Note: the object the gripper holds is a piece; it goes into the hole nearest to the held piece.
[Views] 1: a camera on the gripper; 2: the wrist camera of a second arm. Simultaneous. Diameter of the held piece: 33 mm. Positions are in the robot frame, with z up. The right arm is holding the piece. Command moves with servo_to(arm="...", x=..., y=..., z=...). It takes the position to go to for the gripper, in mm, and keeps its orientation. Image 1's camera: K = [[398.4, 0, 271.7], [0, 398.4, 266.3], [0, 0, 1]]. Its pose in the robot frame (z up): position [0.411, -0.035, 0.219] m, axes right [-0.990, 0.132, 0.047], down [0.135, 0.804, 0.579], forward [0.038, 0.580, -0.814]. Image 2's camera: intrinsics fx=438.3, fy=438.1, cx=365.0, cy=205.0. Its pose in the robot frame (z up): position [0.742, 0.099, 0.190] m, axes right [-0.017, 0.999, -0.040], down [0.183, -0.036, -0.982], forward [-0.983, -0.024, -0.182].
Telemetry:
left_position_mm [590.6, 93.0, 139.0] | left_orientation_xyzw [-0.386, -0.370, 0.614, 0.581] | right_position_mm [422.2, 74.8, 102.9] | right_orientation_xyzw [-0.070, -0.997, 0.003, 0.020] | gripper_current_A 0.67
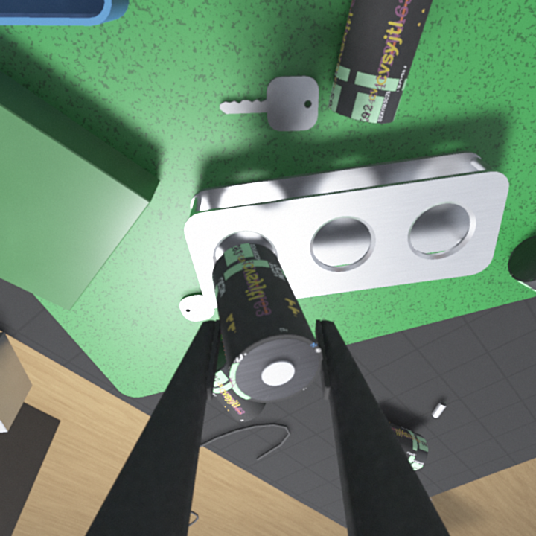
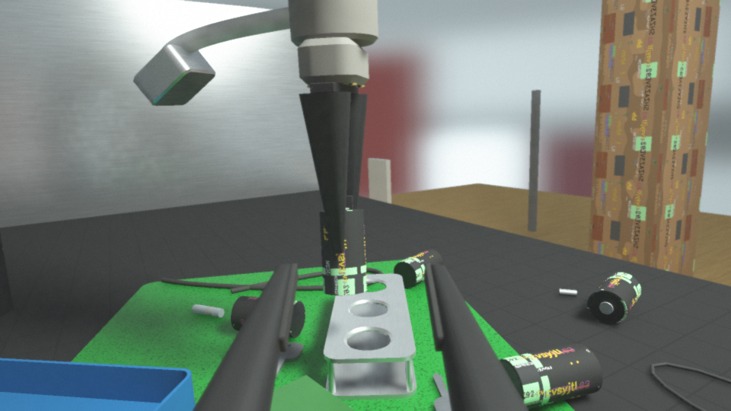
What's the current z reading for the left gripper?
139.0 mm

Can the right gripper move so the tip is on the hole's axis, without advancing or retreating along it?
servo_to(arm="right", x=425.7, y=90.8, z=102.9)

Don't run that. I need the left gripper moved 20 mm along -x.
servo_to(arm="left", x=570.6, y=93.0, z=139.0)
